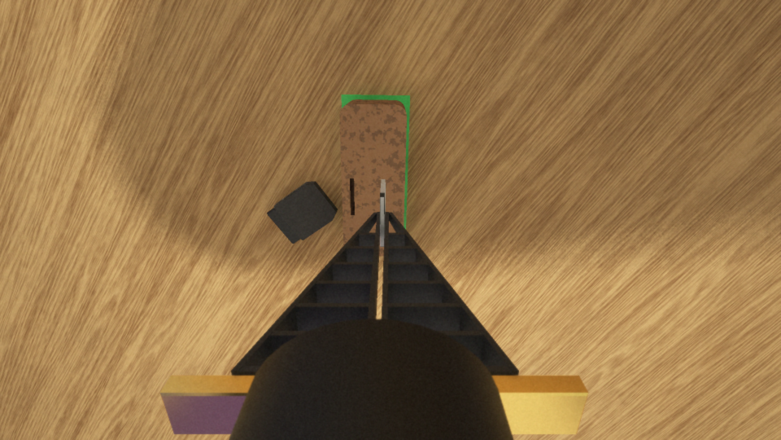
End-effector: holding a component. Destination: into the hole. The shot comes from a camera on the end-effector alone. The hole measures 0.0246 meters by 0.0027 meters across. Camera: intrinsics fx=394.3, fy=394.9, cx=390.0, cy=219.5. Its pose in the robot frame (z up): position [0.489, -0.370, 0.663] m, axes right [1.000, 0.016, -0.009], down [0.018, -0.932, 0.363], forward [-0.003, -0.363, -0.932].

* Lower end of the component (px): [383, 201]
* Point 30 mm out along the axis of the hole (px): [347, 213]
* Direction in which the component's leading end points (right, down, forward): [0.00, -0.34, 0.94]
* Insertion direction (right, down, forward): [0.01, -0.36, 0.93]
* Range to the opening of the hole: 25.4 cm
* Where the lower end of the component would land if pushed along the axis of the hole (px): [385, 179]
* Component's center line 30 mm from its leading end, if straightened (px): [381, 222]
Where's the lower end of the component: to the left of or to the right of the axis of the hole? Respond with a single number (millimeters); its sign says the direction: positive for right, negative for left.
18.1
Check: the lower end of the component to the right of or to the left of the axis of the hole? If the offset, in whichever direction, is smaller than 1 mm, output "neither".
Right
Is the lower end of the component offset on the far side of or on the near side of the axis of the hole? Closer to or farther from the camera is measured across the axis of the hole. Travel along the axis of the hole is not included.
Near side
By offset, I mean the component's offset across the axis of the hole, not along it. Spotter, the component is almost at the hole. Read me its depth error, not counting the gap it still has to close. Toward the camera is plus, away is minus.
+16.3 mm
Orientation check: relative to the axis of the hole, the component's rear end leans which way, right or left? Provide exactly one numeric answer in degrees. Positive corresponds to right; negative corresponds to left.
0
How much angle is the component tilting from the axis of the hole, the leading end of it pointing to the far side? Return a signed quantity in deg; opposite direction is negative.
2
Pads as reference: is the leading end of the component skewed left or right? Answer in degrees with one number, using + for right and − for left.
0
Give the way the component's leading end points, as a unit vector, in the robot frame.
[-0.01, -0.03, -1.00]
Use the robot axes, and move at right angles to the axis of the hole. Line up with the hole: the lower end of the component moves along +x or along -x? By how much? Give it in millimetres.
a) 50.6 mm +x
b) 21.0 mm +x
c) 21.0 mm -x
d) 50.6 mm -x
c
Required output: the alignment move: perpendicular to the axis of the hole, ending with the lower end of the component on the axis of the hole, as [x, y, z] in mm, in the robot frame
[-21.0, -12.3, 0.0]
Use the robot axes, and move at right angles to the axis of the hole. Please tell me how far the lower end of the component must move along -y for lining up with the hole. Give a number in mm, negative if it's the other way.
12.3
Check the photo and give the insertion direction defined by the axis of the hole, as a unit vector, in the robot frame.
[0.00, 0.00, -1.00]
